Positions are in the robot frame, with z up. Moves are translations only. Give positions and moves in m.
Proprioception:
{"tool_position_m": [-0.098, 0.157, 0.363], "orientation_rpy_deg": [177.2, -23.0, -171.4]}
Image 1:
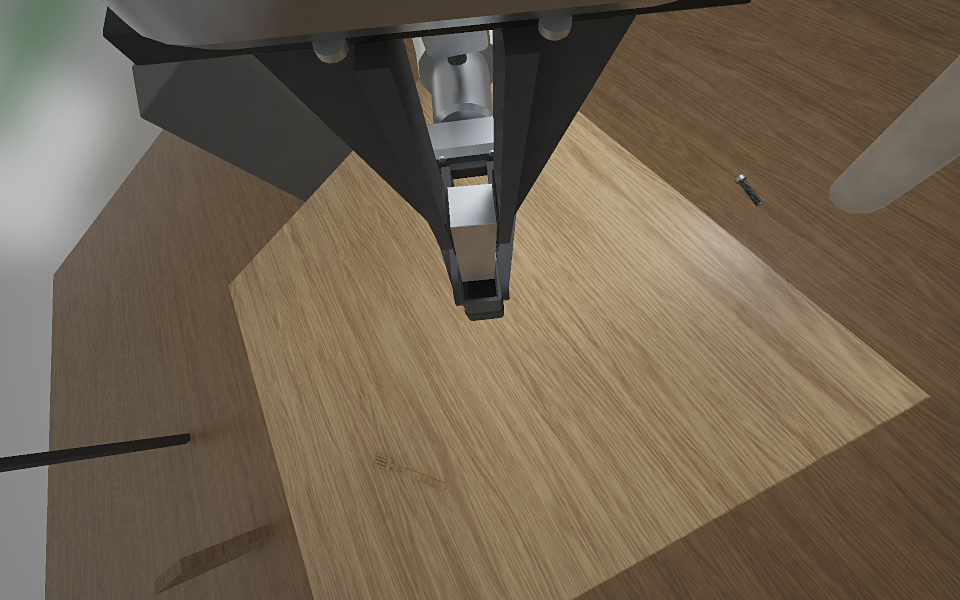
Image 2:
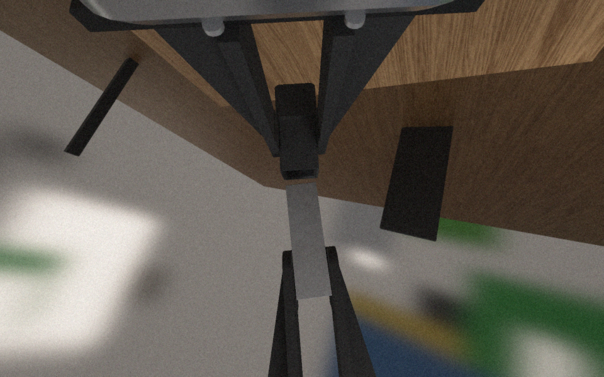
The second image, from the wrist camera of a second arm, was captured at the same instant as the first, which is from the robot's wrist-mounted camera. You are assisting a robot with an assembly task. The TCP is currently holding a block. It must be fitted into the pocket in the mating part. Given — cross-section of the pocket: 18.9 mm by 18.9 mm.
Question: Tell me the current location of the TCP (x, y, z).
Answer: [-0.098, 0.157, 0.363]
